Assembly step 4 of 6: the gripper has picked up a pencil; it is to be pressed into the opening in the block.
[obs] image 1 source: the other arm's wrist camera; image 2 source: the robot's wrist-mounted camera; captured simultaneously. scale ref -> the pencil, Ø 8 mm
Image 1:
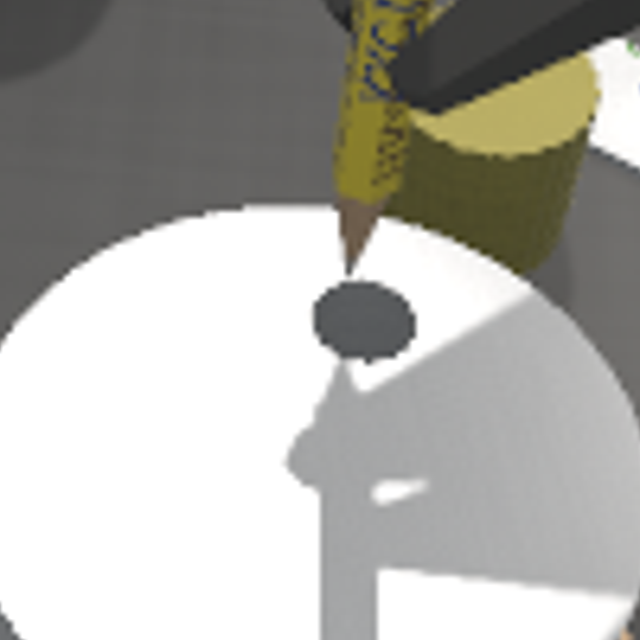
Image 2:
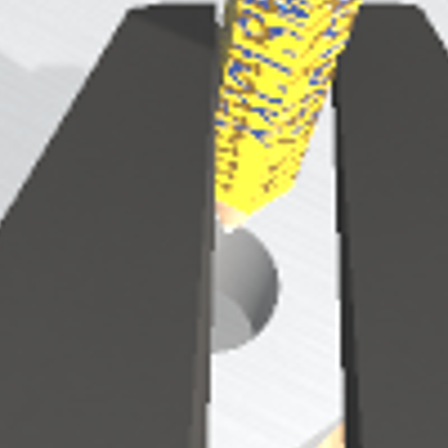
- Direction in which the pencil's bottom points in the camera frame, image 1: [-0.06, 0.58, 0.81]
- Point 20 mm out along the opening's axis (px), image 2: [224, 221]
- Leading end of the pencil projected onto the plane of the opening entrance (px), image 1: [340, 324]
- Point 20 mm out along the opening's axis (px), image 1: [383, 210]
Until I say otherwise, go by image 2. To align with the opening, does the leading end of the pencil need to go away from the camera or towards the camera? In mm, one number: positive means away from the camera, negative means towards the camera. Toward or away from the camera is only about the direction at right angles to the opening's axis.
-3
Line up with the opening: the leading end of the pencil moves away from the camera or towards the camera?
Towards
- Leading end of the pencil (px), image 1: [348, 275]
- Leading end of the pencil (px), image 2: [228, 228]
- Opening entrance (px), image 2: [207, 284]
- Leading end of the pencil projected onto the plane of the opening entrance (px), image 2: [220, 256]
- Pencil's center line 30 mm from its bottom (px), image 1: [378, 92]
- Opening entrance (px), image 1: [363, 320]
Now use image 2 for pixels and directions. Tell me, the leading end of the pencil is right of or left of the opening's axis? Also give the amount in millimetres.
0 mm
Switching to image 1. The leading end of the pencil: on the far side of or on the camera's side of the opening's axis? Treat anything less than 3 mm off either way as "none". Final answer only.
none
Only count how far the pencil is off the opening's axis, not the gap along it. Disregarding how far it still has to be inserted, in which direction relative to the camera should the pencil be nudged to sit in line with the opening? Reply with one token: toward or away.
away
